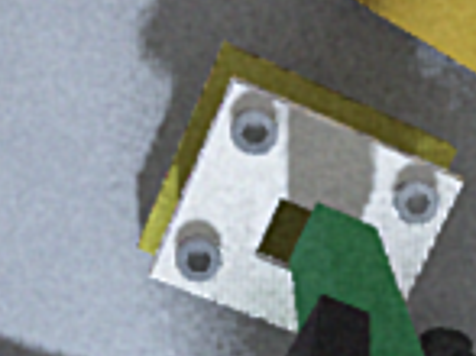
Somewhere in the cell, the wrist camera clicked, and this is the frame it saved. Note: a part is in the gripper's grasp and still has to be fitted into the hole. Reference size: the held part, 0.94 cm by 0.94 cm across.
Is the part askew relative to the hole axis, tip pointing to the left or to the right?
right
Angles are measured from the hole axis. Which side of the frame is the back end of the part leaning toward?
Left
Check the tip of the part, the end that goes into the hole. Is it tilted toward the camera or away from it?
Toward the camera
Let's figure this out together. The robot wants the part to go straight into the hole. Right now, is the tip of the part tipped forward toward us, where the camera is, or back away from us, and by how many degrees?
Forward toward us, 3 degrees.
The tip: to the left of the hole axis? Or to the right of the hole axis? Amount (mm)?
5 mm right
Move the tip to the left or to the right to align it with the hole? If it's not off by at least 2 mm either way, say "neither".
left
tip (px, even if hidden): (332, 241)
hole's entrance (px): (297, 239)
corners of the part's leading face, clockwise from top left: (318, 205), (371, 227), (346, 276), (294, 255)
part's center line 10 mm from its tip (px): (338, 266)
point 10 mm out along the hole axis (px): (302, 260)
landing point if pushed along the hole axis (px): (331, 236)
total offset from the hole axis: 5 mm
